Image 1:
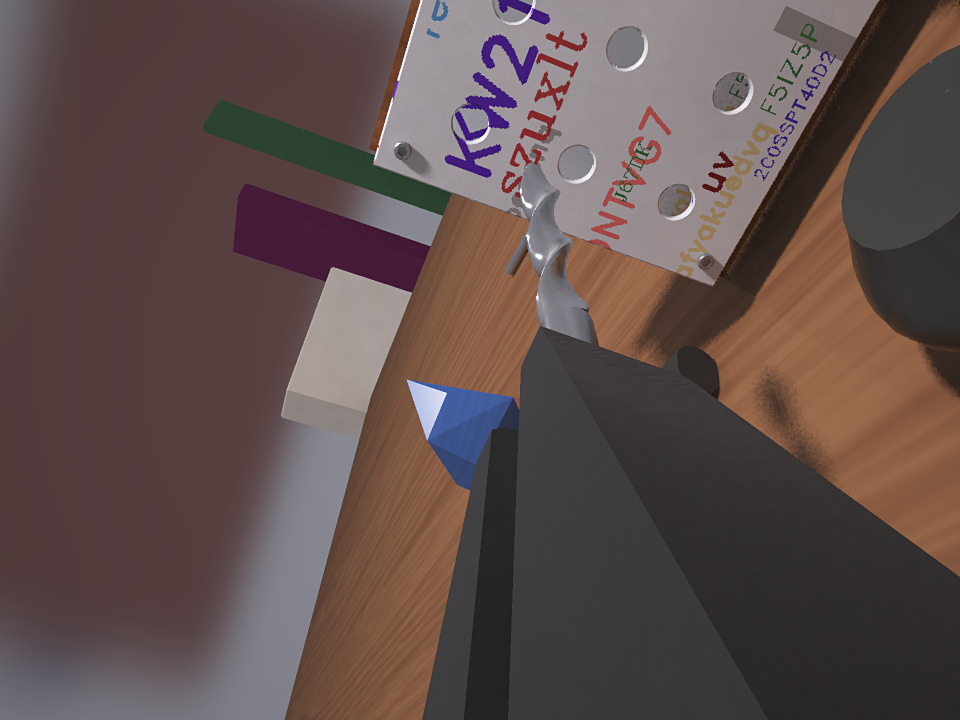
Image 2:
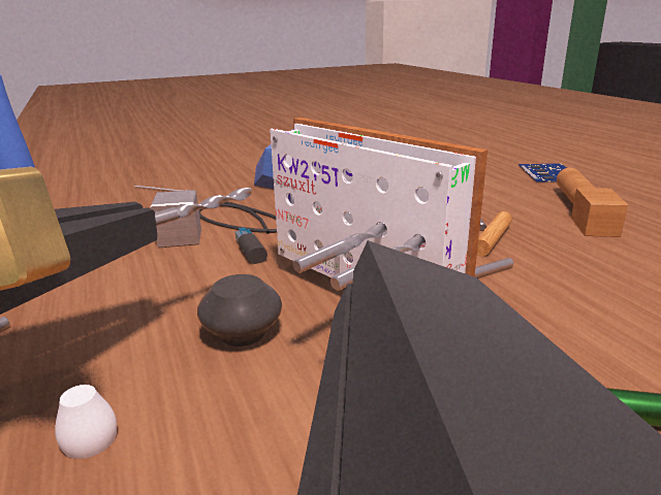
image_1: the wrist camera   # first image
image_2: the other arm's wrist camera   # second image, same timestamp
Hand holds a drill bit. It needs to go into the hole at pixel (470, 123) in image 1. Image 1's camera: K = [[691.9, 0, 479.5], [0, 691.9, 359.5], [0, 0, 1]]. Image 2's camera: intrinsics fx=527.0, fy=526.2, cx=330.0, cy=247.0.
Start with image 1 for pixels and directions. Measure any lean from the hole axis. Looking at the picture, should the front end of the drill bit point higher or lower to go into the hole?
lower
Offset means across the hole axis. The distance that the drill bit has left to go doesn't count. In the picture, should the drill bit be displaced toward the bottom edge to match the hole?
No
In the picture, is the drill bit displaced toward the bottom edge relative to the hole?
Yes
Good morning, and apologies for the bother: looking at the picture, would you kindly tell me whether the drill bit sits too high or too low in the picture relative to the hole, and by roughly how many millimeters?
Too low, by 4 mm
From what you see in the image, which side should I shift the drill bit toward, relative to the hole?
The left
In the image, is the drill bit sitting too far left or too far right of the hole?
Right
